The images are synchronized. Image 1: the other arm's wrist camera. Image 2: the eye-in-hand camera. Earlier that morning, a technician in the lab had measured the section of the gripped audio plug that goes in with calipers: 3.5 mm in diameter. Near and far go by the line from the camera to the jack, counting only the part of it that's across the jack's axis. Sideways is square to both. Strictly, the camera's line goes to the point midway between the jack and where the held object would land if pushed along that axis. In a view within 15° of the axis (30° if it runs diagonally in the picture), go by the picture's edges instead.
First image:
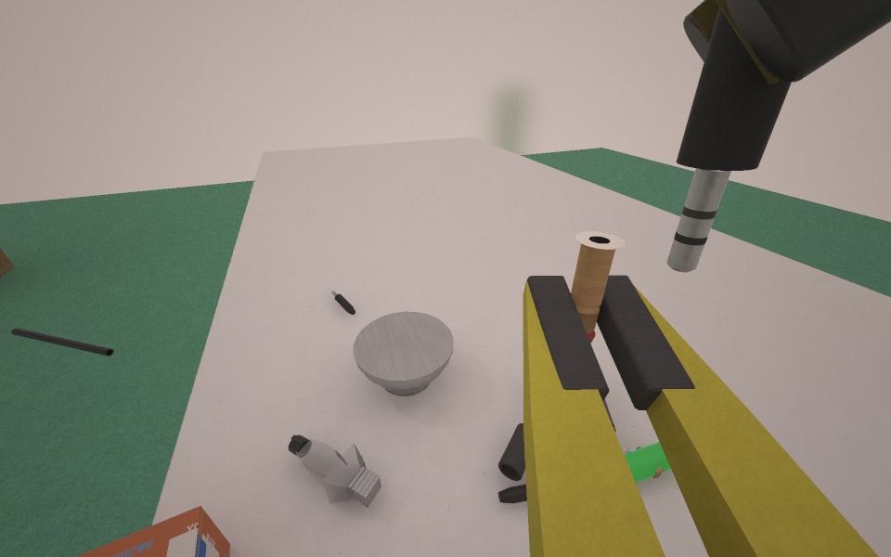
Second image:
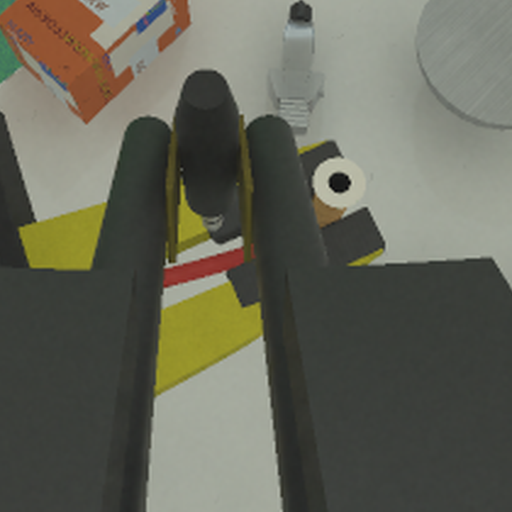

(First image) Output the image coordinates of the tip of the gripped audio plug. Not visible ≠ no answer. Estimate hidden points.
(680, 268)
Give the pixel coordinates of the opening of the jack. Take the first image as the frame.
(599, 240)
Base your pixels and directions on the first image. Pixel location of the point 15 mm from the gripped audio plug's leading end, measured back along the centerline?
(718, 155)
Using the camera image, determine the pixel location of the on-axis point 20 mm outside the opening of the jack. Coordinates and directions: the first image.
(623, 138)
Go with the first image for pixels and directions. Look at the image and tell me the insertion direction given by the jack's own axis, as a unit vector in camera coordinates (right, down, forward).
[0.00, 0.88, 0.48]
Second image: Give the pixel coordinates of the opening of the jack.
(339, 182)
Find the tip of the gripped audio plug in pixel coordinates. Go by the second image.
(212, 222)
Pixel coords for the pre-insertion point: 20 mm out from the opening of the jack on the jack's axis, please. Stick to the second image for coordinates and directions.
(358, 140)
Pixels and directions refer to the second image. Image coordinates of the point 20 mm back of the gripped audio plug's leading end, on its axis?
(210, 179)
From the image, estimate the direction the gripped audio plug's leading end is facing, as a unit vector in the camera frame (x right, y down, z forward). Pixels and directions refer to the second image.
[0.01, 0.49, 0.87]
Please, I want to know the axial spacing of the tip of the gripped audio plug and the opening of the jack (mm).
6.2
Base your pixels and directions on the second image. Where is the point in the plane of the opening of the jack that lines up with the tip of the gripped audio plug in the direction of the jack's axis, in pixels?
(212, 231)
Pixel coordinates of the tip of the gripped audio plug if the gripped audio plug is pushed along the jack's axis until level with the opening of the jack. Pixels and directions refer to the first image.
(666, 305)
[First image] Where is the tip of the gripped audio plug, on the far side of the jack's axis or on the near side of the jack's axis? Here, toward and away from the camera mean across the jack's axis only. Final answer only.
near side
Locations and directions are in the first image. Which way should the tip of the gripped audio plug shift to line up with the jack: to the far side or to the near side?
far side
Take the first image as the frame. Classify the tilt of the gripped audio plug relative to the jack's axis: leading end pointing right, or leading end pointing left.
right
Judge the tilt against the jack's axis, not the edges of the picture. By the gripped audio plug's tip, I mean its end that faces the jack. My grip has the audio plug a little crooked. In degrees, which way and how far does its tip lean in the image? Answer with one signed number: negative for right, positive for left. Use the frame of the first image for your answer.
-1.7°
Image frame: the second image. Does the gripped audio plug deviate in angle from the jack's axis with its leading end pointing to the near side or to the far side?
near side
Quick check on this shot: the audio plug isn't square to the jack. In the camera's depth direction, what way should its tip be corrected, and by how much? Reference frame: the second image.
Away from the camera, 1.6°
